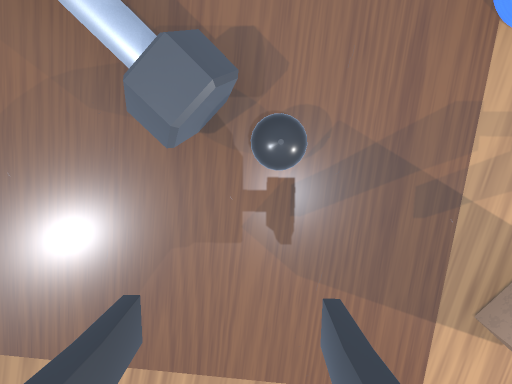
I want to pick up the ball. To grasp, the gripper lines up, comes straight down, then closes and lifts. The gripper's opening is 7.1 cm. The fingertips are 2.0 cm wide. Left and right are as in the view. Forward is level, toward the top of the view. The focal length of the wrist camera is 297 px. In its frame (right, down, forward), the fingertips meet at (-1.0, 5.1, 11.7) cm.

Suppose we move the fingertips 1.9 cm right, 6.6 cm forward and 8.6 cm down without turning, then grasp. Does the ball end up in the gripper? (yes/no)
yes
